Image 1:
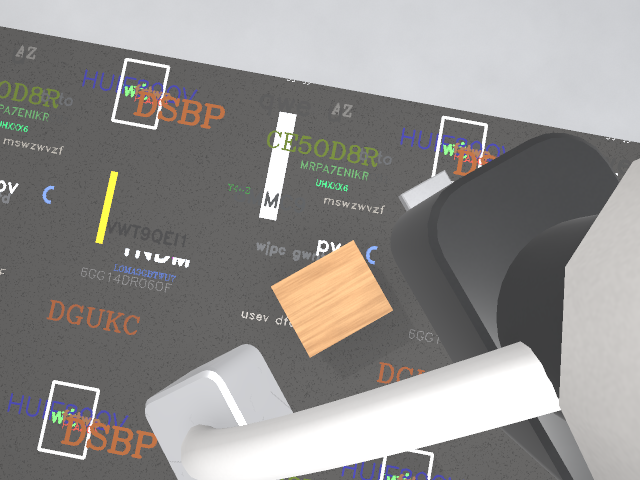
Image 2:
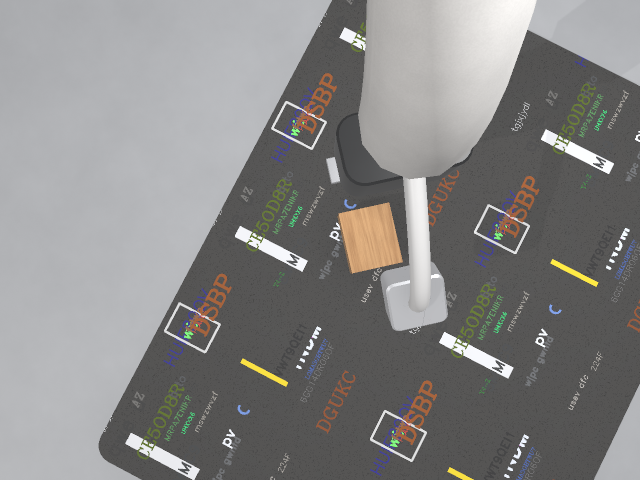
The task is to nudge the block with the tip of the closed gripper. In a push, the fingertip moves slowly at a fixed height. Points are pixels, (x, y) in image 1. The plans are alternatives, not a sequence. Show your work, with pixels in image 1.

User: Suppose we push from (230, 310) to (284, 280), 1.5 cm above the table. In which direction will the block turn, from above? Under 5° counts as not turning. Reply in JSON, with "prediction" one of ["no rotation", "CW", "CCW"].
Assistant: Center of mass: (331, 296)
Looking along the push, its line passes 2.3 cm left of the center of mass.
Pushing on the left turns it clockwise.
Answer: {"prediction": "CW"}

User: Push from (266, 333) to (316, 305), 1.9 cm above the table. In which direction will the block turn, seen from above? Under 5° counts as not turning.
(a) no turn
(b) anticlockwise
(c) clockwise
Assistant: Center of mass: (331, 296)
The line of the push goes through the center of mass.
That leaves almost no lever to turn it.
Answer: a

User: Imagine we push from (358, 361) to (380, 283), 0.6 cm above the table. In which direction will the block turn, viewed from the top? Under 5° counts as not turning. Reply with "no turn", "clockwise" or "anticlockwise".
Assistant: Center of mass: (331, 296)
Looking along the push, its line passes 2.8 cm right of the center of mass.
Pushing on the right turns it counterclockwise.
Answer: anticlockwise
